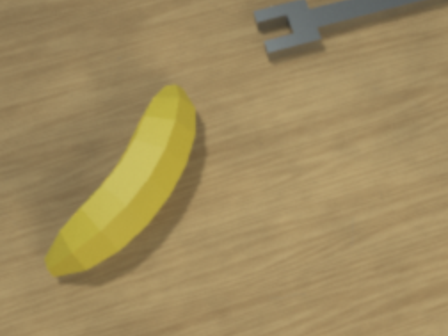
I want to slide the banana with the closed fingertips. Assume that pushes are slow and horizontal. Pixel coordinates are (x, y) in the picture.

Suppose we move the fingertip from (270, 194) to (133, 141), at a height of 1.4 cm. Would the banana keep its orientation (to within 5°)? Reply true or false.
false

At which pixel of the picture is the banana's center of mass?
(135, 178)
